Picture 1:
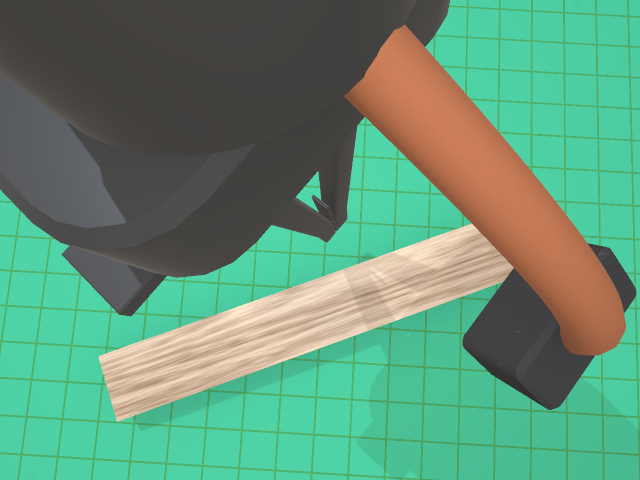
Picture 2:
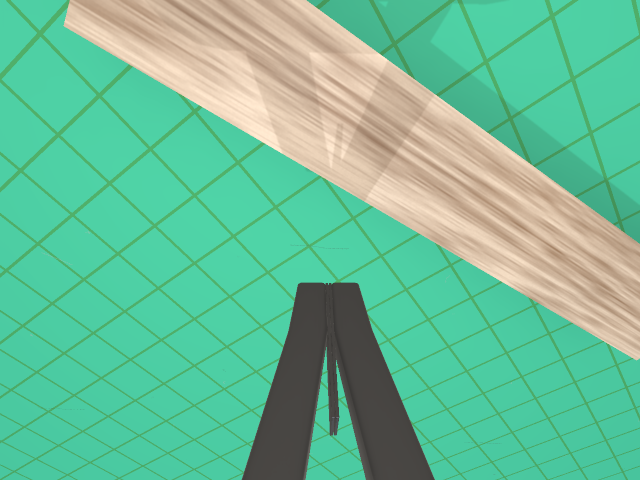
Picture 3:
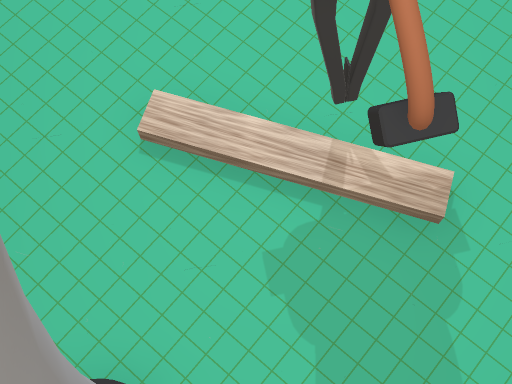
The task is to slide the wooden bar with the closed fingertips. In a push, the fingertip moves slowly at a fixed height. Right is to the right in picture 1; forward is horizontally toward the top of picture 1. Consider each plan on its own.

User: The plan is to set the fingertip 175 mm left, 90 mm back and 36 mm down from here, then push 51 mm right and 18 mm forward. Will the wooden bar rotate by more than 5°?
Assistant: No

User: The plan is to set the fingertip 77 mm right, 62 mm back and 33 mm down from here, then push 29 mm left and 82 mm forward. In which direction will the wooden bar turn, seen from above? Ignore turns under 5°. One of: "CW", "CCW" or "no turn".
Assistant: CCW

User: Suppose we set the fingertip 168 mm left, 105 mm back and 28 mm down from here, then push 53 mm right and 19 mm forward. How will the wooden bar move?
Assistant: It slides along with almost no turn.

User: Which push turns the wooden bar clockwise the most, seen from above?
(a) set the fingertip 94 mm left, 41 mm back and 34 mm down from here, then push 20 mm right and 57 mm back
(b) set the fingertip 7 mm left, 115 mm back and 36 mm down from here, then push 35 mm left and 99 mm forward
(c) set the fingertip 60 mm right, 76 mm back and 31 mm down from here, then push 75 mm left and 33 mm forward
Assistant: (b)

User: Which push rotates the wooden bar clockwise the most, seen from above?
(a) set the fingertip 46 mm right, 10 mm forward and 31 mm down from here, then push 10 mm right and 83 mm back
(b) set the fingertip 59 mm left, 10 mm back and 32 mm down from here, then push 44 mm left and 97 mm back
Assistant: (a)
